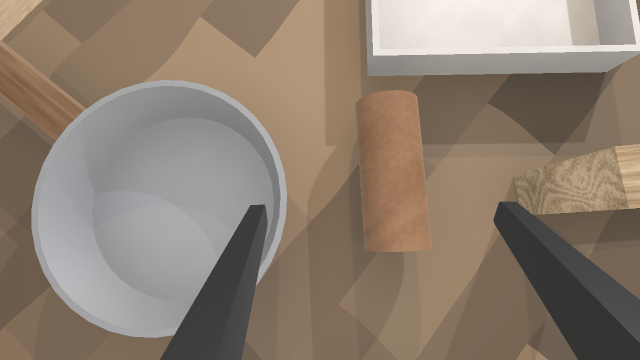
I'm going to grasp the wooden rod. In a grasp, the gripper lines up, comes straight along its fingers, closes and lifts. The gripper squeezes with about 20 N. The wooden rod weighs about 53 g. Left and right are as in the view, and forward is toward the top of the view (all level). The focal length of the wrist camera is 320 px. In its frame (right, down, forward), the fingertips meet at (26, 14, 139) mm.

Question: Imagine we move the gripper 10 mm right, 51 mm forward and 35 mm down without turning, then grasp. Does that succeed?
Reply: Yes

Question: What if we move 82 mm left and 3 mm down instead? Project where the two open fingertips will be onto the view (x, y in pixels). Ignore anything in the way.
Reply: (86, 214) and (305, 211)
